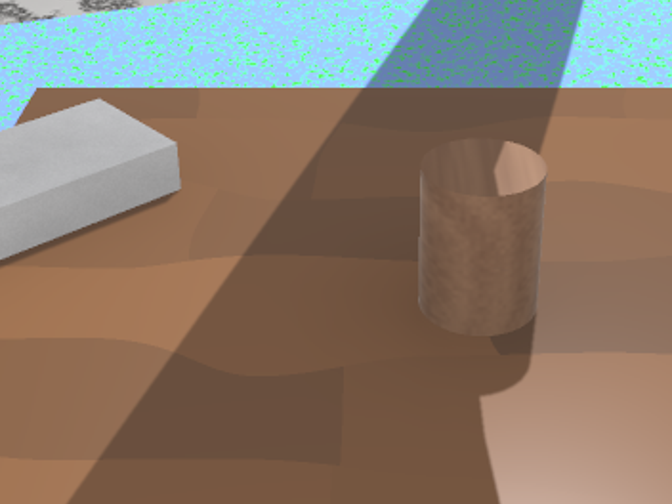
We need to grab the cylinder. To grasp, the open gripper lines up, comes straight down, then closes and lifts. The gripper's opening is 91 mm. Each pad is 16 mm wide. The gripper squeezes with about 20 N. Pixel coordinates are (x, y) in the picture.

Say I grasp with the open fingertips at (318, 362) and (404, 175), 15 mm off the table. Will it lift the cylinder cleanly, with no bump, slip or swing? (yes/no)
no
